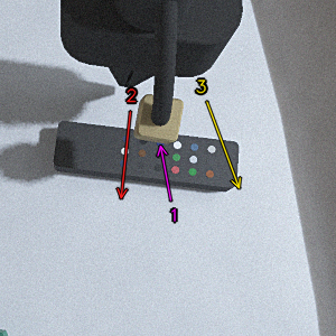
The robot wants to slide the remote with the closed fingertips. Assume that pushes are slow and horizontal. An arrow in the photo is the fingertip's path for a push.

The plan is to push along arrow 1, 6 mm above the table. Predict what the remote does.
It slides, and turns counterclockwise by about 20° (seen from above).
